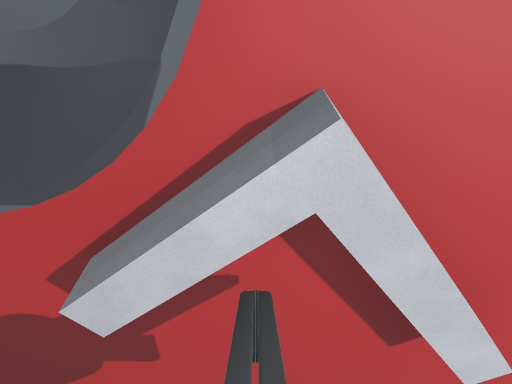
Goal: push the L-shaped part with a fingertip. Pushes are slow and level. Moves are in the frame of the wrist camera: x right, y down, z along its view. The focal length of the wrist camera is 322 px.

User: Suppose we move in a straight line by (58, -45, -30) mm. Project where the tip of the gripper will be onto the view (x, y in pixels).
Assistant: (418, 194)

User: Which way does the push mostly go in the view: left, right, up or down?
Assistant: right

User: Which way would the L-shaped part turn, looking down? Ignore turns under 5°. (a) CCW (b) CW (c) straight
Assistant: c

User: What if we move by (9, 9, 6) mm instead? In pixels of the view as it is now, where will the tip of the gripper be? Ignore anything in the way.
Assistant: (275, 309)

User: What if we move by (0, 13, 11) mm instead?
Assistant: (255, 315)
